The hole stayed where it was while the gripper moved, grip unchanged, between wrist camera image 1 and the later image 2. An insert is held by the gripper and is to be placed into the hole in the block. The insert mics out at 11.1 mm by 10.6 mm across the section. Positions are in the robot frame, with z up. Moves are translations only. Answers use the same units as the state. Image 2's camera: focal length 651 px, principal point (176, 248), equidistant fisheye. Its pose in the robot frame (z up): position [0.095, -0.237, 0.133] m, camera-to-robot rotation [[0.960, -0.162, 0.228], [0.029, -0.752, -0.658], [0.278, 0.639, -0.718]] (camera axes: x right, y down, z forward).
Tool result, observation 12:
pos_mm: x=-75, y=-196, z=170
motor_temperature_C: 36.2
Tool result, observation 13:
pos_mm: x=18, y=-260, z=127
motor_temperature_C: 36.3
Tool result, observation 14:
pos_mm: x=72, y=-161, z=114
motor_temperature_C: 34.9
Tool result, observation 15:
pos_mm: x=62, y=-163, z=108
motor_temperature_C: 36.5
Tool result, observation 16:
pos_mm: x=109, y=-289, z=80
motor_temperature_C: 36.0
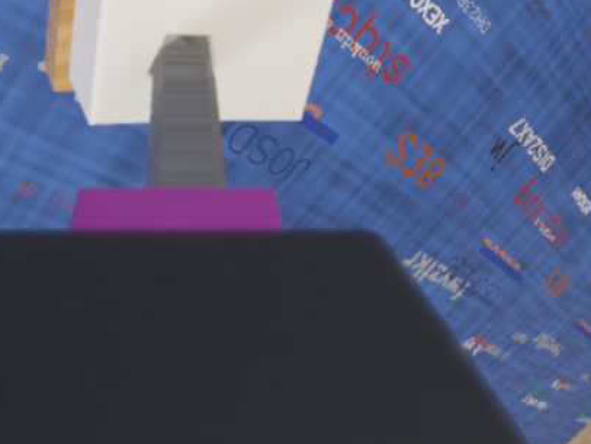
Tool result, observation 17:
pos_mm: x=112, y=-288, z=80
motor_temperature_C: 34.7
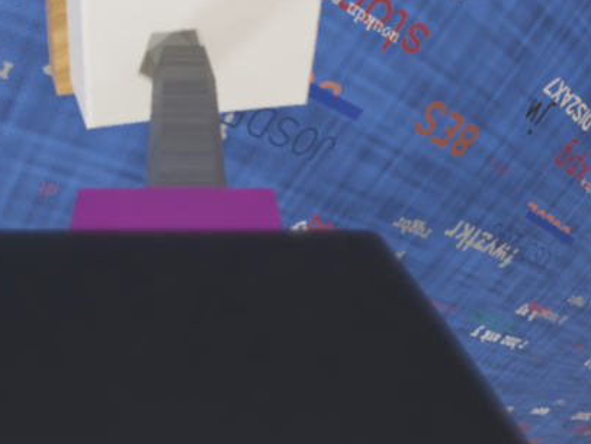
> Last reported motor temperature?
34.7 C
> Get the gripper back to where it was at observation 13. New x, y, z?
x=18, y=-260, z=127
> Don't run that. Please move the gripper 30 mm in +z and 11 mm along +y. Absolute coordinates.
x=112, y=-277, z=110
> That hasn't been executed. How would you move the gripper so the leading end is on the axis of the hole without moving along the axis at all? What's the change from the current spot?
x=-1, y=1, z=0
